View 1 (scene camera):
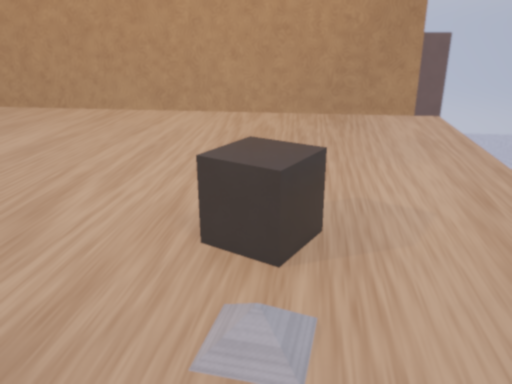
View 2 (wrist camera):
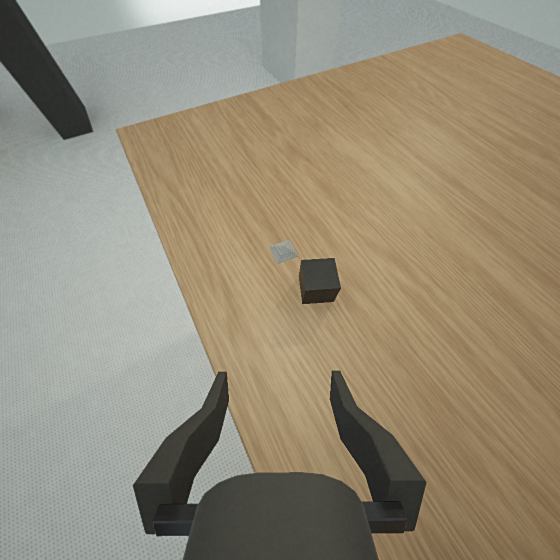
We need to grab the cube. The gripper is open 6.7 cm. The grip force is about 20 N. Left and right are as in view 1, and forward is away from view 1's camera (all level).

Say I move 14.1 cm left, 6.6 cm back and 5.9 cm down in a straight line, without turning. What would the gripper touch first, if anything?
Nothing
